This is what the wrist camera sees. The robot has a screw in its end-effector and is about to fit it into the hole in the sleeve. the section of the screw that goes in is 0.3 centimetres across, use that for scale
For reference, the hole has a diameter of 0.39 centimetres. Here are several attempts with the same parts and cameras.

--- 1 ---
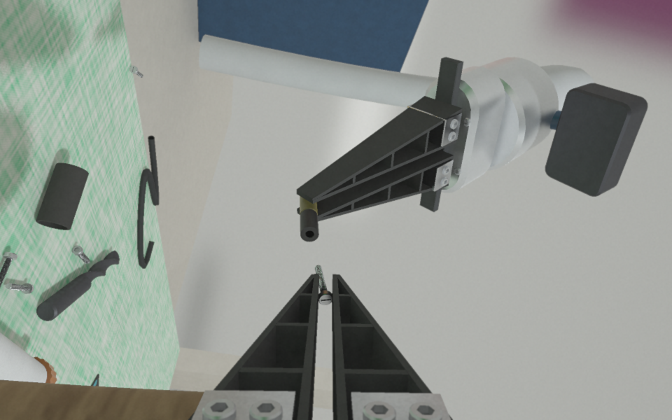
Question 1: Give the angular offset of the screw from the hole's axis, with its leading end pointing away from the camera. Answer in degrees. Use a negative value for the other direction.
5.2
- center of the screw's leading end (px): [318, 267]
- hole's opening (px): [309, 234]
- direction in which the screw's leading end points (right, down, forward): [-0.17, -0.46, 0.87]

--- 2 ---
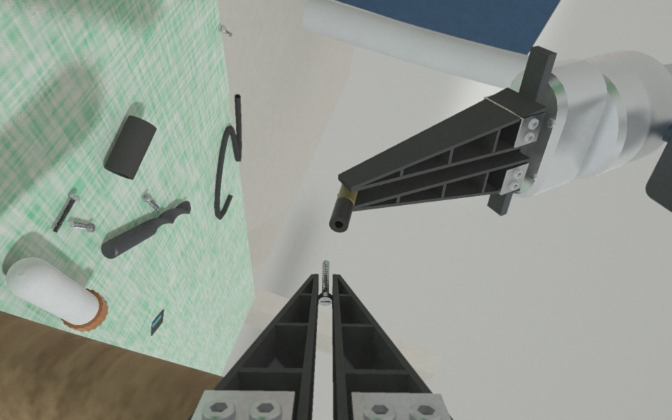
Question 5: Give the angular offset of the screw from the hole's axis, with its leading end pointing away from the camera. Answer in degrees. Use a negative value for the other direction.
2.9
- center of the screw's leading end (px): [326, 262]
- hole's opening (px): [338, 225]
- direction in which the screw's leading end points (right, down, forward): [0.00, -0.60, 0.80]

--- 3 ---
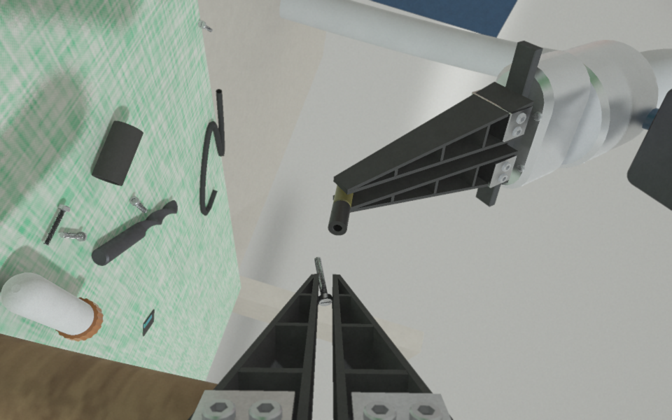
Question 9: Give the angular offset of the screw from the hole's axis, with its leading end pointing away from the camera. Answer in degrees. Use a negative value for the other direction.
-3.3
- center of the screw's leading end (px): [317, 258]
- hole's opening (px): [337, 228]
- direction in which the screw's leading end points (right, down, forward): [-0.17, -0.71, 0.69]

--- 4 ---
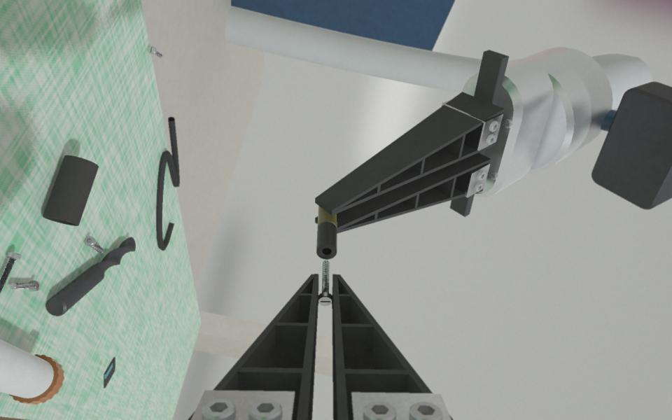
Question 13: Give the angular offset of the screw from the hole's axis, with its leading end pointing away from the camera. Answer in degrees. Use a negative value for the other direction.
0.0
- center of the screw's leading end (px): [326, 262]
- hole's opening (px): [326, 251]
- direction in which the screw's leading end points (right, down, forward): [0.00, -0.60, 0.80]

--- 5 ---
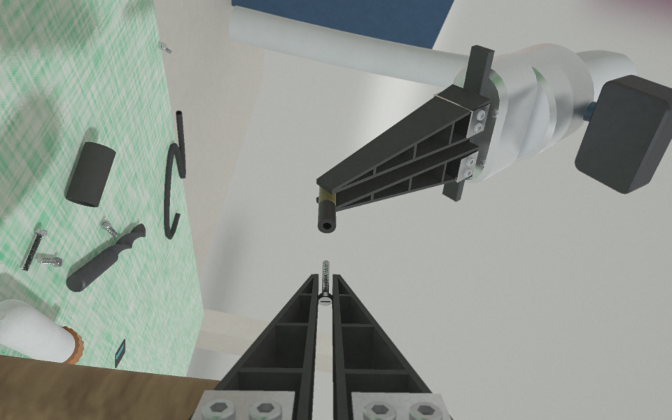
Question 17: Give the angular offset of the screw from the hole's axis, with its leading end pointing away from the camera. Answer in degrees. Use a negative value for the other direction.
0.0
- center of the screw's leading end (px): [326, 262]
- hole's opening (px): [326, 226]
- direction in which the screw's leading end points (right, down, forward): [0.00, -0.60, 0.80]

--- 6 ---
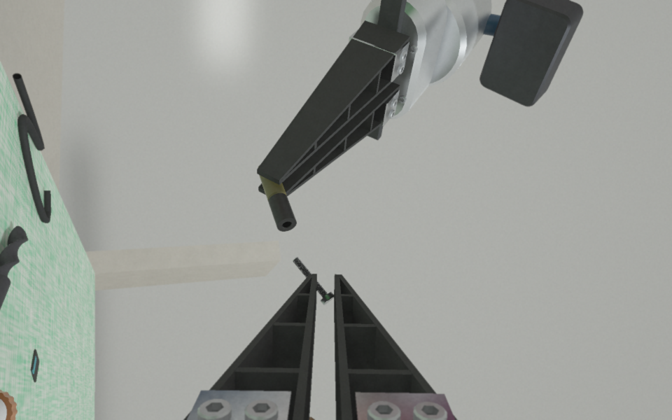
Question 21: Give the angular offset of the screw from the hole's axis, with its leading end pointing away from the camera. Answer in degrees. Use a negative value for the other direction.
-19.5
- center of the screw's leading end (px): [295, 259]
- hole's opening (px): [286, 224]
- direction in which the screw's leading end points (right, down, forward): [-0.64, -0.73, 0.24]

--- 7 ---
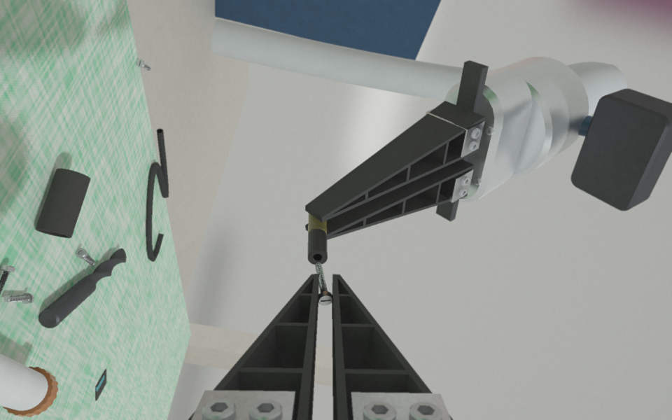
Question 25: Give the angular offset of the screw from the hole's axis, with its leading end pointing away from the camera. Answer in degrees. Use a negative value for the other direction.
3.9
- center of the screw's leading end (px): [318, 265]
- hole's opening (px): [317, 257]
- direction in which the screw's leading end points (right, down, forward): [-0.16, -0.53, 0.83]
